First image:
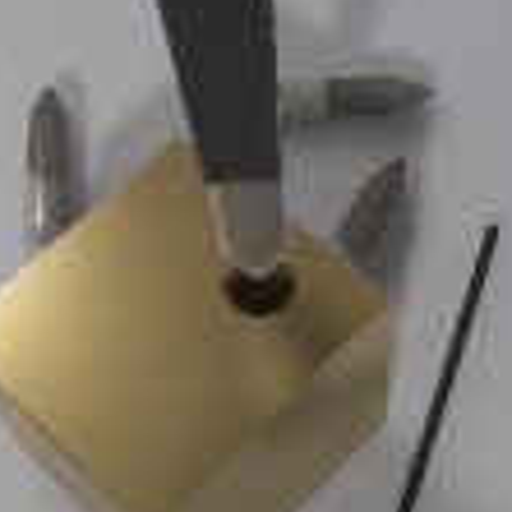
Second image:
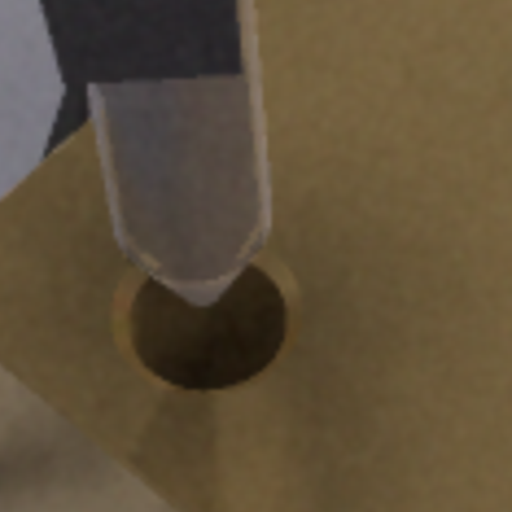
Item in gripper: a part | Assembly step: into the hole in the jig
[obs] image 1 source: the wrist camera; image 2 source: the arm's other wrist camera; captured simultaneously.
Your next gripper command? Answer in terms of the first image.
It's lined up and straight, so slide it straight in.

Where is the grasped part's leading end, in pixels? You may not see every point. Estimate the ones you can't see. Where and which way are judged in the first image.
(259, 271)

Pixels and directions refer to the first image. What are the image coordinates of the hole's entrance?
(260, 281)

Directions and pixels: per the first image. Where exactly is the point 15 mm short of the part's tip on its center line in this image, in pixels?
(252, 215)

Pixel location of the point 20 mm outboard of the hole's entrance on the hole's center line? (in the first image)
(250, 207)

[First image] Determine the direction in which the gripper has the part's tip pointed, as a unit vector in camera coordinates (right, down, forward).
[0.00, 0.47, 0.88]

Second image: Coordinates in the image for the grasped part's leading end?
(202, 289)

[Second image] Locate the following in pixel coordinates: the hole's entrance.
(206, 313)

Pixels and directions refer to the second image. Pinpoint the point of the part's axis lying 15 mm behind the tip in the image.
(184, 158)

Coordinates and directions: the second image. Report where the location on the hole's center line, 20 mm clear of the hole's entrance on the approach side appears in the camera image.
(184, 139)

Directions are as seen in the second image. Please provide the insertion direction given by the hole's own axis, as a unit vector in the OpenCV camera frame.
[0.00, 0.47, 0.88]

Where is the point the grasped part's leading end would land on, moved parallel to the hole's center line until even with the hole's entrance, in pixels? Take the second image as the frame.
(205, 313)

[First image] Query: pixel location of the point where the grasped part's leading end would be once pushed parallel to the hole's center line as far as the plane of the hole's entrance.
(261, 281)
